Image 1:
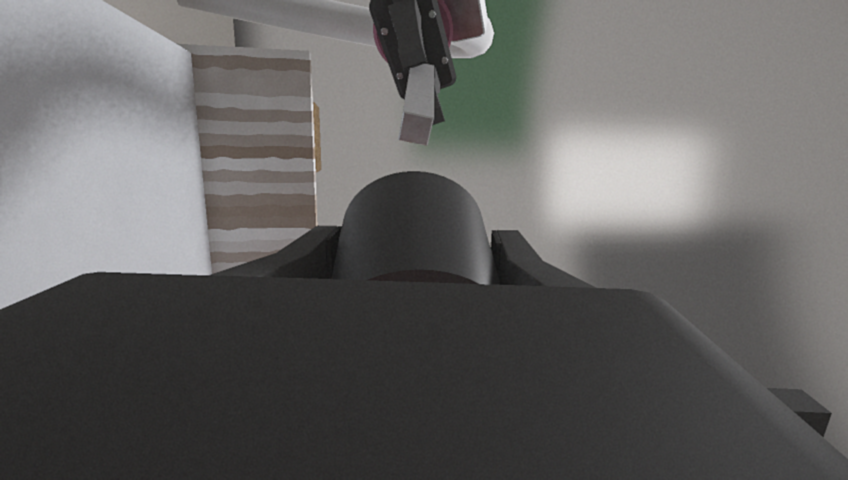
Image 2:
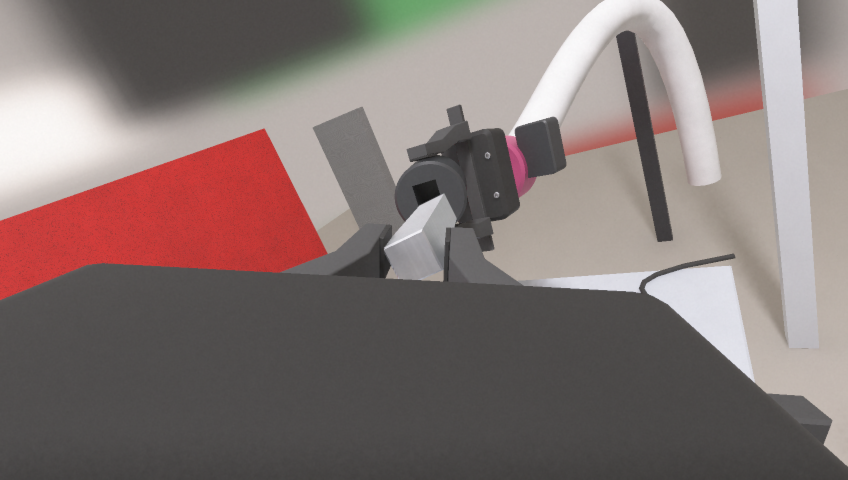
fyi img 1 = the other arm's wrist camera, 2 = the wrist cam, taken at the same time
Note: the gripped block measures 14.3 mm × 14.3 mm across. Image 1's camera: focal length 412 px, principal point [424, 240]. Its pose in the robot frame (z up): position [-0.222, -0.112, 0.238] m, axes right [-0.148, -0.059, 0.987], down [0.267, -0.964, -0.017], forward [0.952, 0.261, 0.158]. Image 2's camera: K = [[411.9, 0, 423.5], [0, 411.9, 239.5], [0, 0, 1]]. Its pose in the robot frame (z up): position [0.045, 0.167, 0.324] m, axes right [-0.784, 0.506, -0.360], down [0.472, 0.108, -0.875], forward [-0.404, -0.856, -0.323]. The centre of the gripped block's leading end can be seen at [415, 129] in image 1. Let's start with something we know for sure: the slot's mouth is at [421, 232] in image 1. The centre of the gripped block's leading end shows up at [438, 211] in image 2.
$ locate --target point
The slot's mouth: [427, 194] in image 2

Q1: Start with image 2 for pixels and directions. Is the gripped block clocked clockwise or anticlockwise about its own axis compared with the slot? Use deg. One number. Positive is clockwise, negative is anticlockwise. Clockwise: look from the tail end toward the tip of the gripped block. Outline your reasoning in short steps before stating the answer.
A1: Across its tip, its midline runs from [432, 200] to [443, 222]
Matched to the slot, that would run from [434, 199] to [441, 223]
So it's rolled about 10° anticlockwise
Answer: -10
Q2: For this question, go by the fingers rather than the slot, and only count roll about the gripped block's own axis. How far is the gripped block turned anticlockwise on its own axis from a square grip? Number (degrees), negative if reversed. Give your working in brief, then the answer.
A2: Across its tip, its midline runs from [432, 200] to [443, 222]
Square in the fingers, that would run from [438, 199] to [437, 224]
So it's rolled about 29° anticlockwise
Answer: 29
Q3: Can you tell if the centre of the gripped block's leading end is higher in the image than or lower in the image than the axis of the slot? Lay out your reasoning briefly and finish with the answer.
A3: Tip at [438, 211], slot at [427, 194]
Gap along the axis ≈ 64.5 mm
Pushed straight in, it lands at [444, 190]
Its miss has a component of 4.1 px toward the top of the picture
Scale that way ≈ 1.48 px/mm
Offset = 4.1 / 1.48 = 2.8 mm
Answer: Higher
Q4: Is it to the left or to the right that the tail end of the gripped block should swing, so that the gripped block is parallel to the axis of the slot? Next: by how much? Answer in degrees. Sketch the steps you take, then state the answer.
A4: Tip at [438, 211]
50 mm back along its center line: [427, 232]
If it were straight, that would be at [430, 239]
The difference has a component of 3.5 px to the left
At about 2.5 px/mm, that's 3.5 / 2.5 = 1.4 mm
Its tail end leans asin(1.4 / 50) = 2° that way, so its tip points to the right
Answer: Right, 2°
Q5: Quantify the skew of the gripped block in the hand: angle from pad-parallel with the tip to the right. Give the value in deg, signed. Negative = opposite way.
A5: 3
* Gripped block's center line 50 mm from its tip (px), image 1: [418, 94]
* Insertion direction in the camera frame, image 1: [0.04, 0.61, -0.79]
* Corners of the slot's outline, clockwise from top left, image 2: [412, 186], [435, 179], [442, 202], [419, 209]
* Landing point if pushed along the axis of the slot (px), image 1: [420, 205]
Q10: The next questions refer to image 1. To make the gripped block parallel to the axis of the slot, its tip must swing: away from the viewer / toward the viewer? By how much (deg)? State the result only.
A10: Away, 1°
